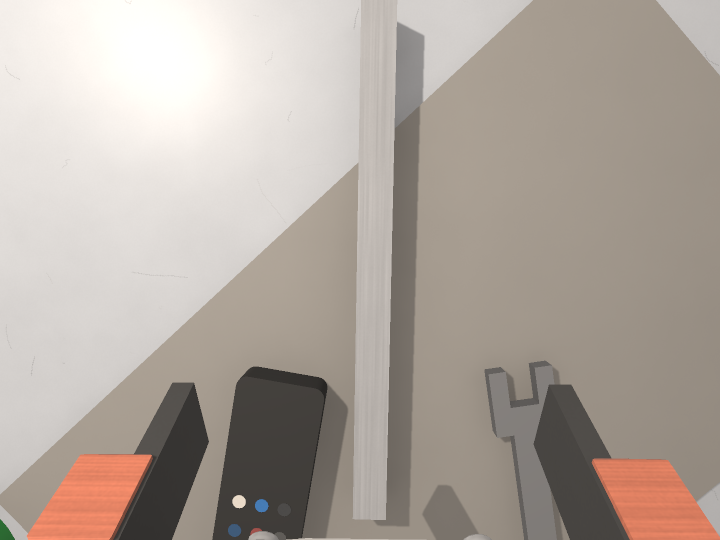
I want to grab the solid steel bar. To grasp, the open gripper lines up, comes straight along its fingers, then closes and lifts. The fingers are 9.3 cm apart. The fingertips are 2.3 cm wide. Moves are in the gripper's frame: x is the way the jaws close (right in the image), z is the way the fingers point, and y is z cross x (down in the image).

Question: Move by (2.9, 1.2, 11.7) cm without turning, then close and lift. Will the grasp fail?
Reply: No

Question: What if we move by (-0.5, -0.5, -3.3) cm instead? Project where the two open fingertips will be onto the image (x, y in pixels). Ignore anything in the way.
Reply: (124, 513) and (570, 518)

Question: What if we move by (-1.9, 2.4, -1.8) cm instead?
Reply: (127, 522) and (471, 527)
